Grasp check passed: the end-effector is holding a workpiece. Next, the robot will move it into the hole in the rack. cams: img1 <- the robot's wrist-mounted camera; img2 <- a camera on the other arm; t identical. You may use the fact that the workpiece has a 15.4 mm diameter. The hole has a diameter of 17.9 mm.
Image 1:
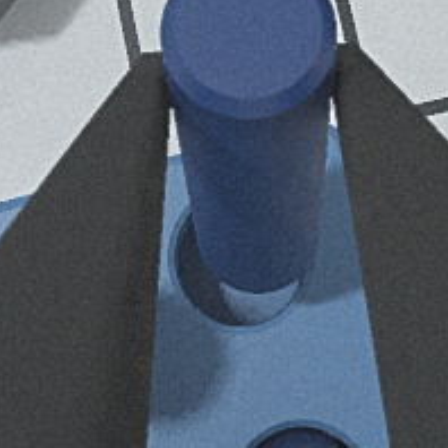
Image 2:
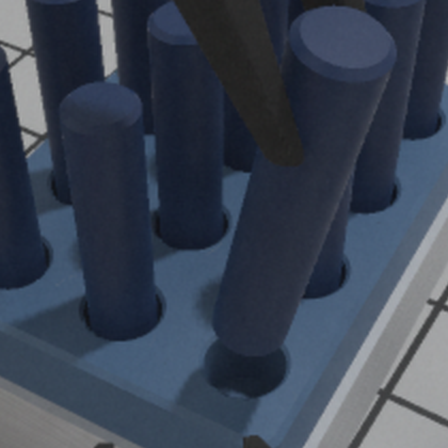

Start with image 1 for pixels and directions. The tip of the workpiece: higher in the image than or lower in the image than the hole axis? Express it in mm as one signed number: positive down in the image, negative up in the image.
-2.5
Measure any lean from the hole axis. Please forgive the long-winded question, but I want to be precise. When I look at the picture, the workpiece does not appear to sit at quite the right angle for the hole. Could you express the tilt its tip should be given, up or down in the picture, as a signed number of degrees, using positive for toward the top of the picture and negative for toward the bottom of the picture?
+11°
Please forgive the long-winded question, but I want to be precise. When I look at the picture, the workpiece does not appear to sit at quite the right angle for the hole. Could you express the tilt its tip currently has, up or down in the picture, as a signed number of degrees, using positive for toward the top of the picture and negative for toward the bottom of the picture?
-11°
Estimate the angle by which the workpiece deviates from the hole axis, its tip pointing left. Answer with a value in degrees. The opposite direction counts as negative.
-1
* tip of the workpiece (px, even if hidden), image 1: (257, 232)
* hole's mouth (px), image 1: (240, 256)
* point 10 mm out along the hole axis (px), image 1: (241, 254)
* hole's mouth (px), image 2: (245, 361)
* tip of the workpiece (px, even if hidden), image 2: (248, 326)
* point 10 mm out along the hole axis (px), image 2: (245, 332)
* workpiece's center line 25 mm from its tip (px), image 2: (273, 252)
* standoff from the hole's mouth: 15.8 mm
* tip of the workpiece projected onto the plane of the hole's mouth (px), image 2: (247, 373)
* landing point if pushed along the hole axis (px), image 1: (256, 237)
